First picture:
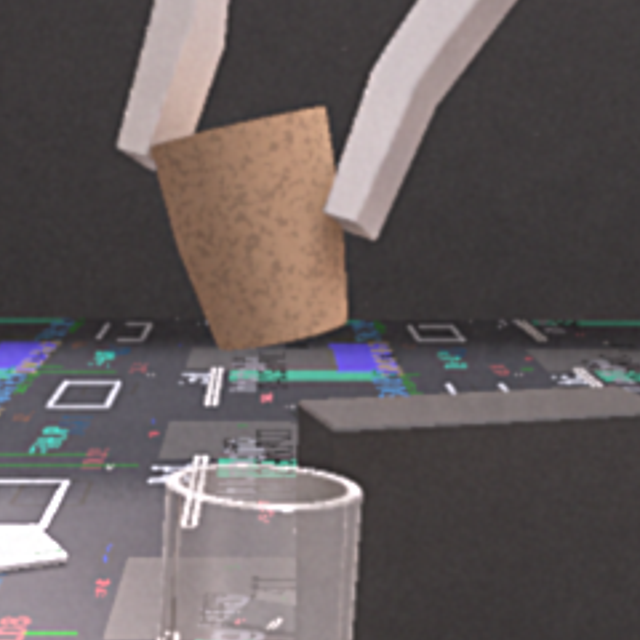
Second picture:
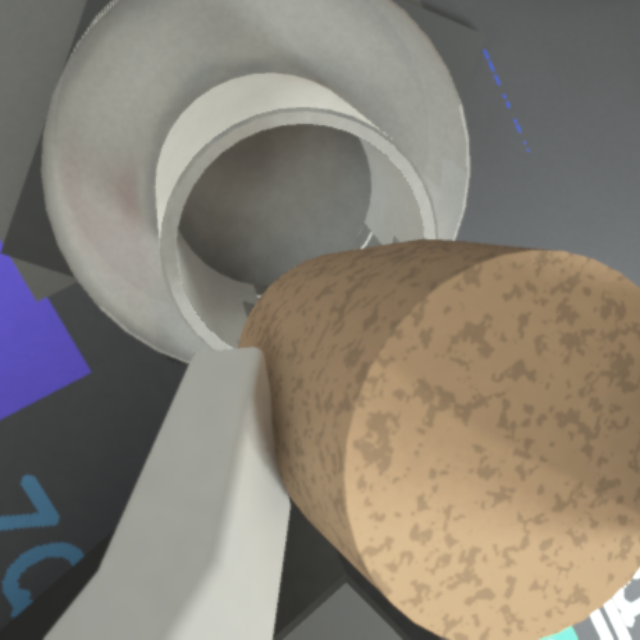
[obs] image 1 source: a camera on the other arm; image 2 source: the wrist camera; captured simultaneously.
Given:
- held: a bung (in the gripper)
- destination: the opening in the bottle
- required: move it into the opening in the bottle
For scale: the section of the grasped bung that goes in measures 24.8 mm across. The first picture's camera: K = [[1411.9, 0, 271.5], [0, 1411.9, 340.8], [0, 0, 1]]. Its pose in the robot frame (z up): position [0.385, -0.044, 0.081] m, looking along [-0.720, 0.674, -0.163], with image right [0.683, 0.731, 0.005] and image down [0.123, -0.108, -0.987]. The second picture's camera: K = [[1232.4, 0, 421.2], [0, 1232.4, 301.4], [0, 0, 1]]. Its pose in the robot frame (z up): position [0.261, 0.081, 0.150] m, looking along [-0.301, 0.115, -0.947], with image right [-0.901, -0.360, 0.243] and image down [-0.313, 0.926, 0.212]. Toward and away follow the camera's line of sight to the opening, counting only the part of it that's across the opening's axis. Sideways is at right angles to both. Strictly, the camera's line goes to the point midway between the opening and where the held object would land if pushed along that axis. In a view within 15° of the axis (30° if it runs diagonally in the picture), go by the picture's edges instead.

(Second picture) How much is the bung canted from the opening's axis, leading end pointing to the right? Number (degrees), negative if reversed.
-15.8
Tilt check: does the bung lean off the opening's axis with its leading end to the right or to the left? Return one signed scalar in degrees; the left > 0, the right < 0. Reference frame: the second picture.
15.8
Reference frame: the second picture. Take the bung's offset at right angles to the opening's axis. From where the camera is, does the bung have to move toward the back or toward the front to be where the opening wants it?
front
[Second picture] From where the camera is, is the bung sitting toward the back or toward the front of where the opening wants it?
back
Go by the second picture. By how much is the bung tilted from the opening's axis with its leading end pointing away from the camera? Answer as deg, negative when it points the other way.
0.7
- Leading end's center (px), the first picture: (283, 333)
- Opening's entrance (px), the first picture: (264, 484)
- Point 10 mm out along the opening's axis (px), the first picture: (268, 417)
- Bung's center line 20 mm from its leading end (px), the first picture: (254, 203)
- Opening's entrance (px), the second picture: (302, 248)
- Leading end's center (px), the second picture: (343, 363)
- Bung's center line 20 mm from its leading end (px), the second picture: (449, 413)
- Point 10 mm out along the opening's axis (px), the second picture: (316, 273)
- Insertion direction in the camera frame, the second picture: [-0.22, -0.28, 0.94]
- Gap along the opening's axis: 22 mm
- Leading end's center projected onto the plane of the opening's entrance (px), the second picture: (310, 294)
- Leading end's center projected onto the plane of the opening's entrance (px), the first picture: (274, 478)
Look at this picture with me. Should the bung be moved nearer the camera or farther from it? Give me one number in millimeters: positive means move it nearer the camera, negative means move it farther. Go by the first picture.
+5 mm
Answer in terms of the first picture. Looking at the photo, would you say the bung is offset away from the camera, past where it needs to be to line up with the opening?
Yes
